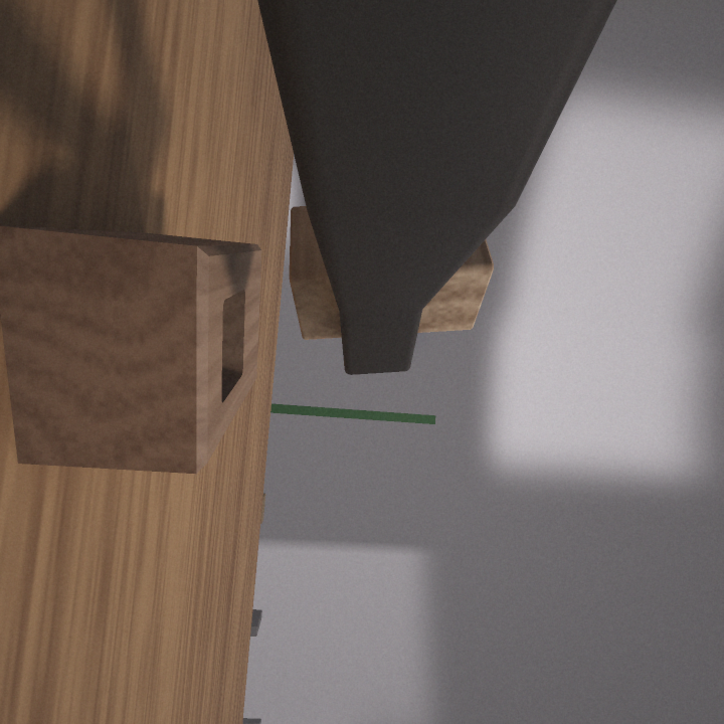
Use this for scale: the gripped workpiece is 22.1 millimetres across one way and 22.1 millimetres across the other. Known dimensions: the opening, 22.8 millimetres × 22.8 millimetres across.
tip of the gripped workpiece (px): (296,275)
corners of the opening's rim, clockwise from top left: (223,300), (245,288), (242,374), (221,405)
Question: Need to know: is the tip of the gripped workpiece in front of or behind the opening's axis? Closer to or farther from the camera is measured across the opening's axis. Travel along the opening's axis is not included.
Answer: in front
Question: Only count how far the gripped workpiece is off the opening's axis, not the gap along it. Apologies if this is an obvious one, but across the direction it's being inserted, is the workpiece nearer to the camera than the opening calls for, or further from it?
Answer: nearer
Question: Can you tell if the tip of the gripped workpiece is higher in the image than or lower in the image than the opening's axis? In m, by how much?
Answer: higher, 0.017 m
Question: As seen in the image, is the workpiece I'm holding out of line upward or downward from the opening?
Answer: upward
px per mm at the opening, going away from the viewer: 1.0
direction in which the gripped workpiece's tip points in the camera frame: [-1.00, 0.06, -0.03]
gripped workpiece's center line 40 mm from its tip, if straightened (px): (466,292)
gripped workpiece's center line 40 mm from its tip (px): (469,265)
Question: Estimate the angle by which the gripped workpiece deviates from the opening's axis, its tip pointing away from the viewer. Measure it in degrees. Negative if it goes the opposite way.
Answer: 2
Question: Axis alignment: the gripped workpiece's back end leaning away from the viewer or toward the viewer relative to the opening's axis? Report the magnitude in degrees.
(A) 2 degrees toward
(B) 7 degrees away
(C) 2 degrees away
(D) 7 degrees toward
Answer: A
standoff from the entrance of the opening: 0.014 m
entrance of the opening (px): (234,342)
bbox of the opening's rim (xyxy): [221, 288, 245, 405]
